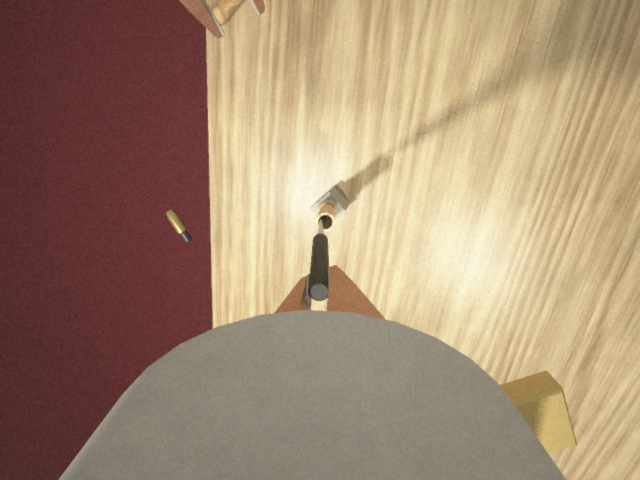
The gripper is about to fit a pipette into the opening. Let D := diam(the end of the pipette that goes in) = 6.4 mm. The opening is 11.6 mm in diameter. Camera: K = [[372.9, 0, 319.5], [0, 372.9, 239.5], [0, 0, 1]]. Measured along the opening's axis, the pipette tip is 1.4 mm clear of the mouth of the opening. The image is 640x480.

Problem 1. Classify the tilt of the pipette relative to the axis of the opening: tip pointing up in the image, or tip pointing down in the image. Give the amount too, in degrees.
5 deg up
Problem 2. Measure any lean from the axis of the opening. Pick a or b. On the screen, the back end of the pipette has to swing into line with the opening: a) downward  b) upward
b
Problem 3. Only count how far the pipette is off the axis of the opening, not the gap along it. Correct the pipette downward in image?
Yes
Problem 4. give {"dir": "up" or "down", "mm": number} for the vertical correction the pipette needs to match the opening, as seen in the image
{"dir": "down", "mm": 1.8}
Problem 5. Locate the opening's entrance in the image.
[325, 222]
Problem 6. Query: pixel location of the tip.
[320, 220]
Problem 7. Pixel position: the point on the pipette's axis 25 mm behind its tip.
[320, 228]
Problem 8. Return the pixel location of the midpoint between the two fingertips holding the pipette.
[320, 274]
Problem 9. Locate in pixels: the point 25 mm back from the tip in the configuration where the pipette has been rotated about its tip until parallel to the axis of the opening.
[319, 225]
